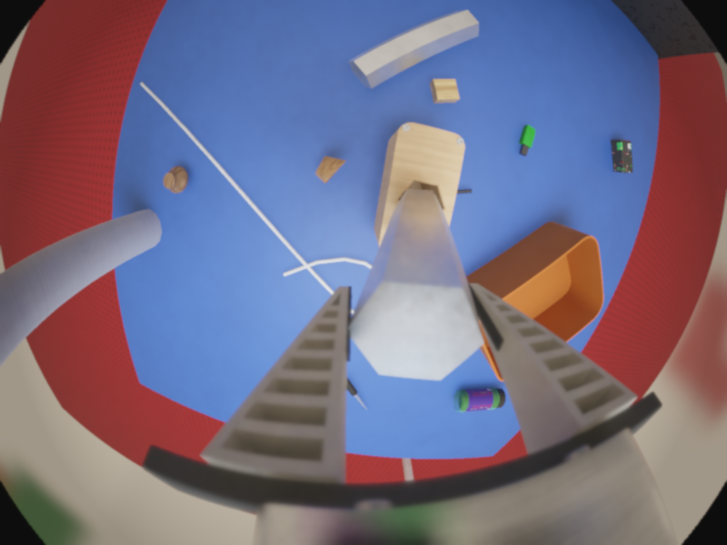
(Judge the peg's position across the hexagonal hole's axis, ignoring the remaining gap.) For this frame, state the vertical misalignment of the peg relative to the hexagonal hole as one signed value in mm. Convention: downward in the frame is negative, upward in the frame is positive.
-4.5 mm
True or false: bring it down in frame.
False
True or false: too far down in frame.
True
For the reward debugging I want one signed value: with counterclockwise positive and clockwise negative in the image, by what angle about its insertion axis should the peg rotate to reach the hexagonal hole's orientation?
-9°
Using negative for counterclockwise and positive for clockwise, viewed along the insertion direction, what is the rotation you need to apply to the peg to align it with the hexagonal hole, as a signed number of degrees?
+9°
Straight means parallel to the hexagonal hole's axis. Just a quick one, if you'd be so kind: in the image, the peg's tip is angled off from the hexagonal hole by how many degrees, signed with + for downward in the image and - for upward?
-6°
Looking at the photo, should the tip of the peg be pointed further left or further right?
It should be pointed further left.
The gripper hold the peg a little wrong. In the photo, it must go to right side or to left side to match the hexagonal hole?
Right side
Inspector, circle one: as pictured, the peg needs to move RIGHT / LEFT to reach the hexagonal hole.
Right
